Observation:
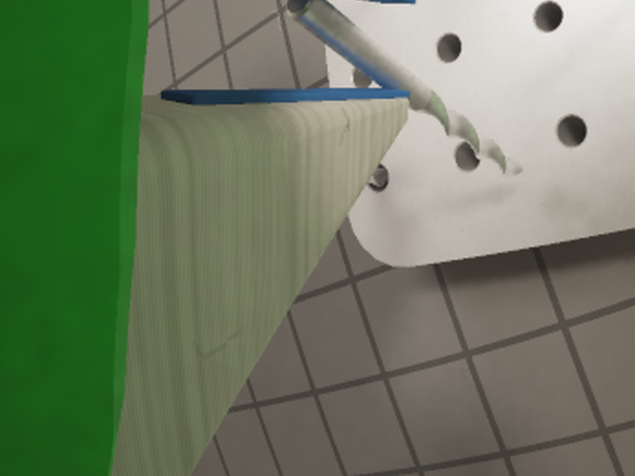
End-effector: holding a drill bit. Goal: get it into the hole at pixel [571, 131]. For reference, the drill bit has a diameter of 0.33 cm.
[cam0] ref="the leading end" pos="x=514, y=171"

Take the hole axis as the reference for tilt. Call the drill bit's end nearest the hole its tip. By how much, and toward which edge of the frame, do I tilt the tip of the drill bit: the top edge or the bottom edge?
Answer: 18° toward the top edge
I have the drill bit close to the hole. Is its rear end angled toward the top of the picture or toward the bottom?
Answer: Top
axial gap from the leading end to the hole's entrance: 7.8 mm
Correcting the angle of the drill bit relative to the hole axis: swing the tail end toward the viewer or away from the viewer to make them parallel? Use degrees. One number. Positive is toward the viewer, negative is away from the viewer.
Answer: 0
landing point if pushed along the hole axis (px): x=535, y=171
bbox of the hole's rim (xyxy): [556, 115, 585, 146]
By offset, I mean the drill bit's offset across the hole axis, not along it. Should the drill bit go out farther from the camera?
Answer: No
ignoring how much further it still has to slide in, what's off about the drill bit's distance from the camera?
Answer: it's too far
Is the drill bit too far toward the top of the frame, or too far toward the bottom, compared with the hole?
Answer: Too far toward the bottom
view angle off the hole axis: 21°
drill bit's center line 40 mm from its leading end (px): x=355, y=46
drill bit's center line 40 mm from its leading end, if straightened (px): x=333, y=170
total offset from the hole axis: 8.4 mm
